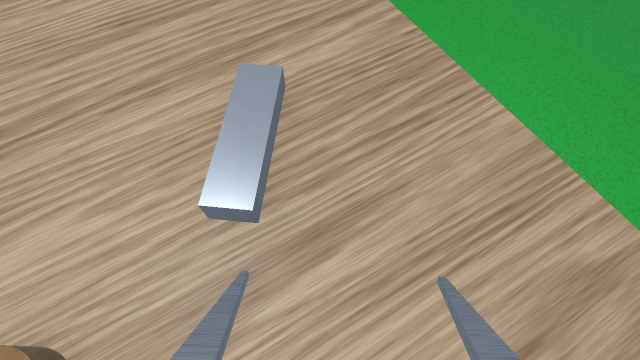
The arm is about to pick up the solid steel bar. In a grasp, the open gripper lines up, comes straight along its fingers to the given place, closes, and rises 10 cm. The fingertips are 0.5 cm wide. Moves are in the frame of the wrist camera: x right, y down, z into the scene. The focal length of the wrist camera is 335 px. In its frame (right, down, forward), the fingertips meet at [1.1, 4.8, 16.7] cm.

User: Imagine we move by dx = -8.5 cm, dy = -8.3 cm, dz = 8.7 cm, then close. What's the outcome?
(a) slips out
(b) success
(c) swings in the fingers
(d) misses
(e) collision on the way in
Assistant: b

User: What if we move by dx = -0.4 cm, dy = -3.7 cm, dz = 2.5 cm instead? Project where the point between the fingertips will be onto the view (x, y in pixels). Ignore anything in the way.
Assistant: [332, 198]

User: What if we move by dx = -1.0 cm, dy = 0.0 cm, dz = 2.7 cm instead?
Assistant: [321, 263]

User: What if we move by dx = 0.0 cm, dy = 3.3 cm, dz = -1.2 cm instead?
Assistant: [344, 354]

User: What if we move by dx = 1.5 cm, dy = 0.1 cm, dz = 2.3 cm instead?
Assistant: [366, 265]

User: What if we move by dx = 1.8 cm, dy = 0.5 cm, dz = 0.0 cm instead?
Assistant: [378, 285]

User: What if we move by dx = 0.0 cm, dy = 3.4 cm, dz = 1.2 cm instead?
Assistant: [341, 333]

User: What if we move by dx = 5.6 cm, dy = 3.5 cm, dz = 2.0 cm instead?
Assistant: [441, 329]
